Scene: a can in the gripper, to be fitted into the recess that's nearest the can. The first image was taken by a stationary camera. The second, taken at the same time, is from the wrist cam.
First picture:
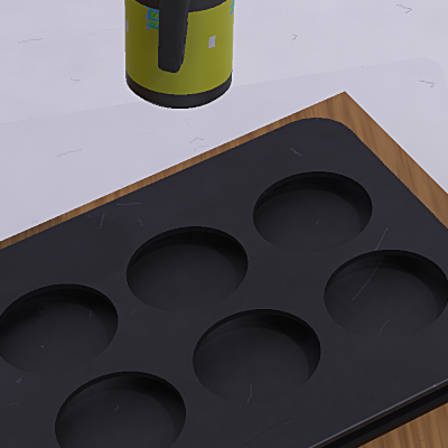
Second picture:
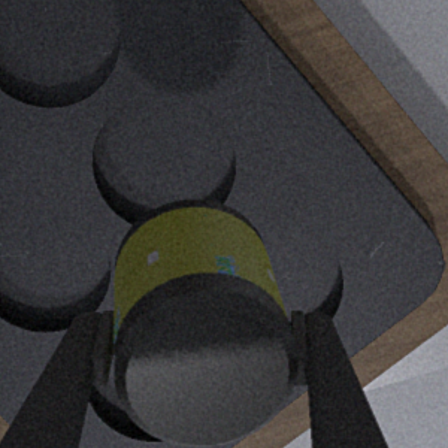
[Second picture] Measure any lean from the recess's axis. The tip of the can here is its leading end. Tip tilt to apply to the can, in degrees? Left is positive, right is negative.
-9.1°

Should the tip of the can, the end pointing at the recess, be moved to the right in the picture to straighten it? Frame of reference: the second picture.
Yes

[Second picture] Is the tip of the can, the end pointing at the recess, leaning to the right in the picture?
No

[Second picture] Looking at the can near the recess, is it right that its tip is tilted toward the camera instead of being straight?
Yes

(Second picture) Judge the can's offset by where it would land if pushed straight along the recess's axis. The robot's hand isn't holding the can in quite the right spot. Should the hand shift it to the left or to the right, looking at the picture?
It should shift it to the left.

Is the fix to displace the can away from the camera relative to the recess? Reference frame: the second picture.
No

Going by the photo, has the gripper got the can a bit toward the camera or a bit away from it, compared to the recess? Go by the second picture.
A bit away from the camera, 0.8 mm.
